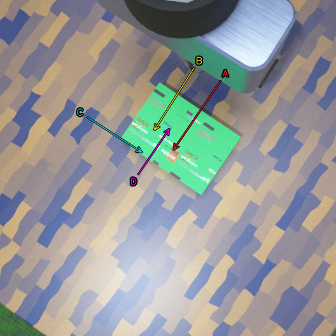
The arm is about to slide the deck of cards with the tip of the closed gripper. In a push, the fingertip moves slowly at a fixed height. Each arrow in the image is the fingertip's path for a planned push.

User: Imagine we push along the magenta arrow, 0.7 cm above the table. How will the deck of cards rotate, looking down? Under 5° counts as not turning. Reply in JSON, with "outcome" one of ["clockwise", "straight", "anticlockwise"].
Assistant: {"outcome": "clockwise"}
